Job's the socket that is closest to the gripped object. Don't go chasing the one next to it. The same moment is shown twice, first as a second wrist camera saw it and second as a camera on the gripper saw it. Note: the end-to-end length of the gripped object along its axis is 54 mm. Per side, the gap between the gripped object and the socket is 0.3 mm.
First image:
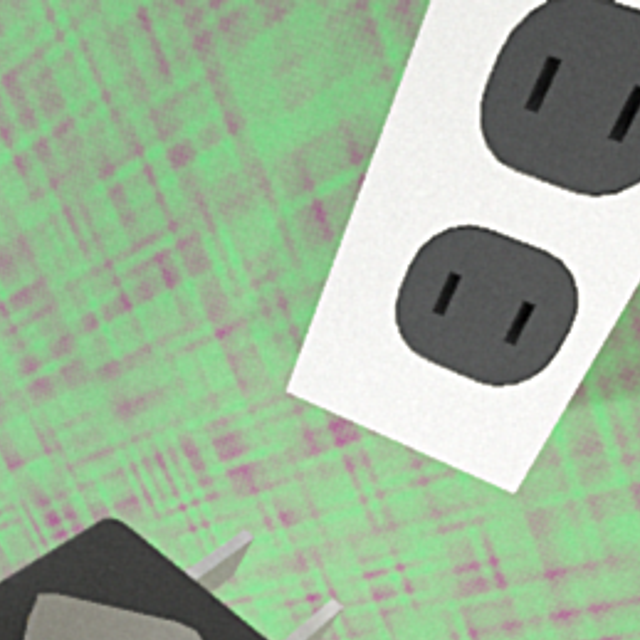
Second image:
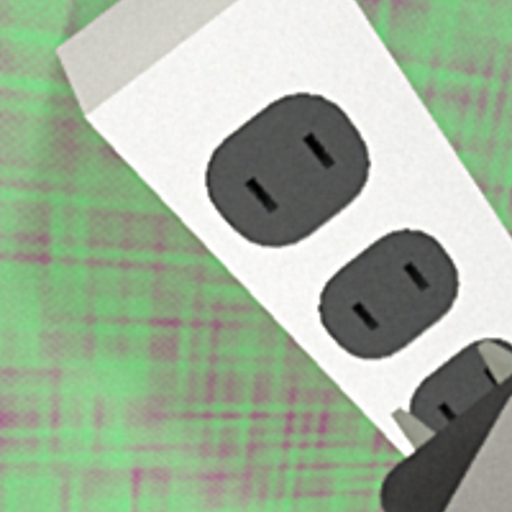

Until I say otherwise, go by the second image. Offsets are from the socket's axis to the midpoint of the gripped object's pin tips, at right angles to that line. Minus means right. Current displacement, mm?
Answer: 3.7 mm
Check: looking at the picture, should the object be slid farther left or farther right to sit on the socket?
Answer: Farther right
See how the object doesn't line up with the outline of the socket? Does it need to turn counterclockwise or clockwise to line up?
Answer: counterclockwise
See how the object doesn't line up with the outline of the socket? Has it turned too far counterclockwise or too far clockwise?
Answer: clockwise
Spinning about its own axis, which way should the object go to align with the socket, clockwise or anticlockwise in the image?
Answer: It should go anticlockwise.
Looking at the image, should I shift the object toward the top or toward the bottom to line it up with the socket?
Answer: Shift it toward the bottom of the image.
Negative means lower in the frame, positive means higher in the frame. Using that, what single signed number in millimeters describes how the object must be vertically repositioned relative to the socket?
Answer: -4.5 mm
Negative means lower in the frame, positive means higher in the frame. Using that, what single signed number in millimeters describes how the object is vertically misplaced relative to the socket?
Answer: +4.5 mm
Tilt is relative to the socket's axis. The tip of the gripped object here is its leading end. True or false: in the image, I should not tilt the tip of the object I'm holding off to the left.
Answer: True
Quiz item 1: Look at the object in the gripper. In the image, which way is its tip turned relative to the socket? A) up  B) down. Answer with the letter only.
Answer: B
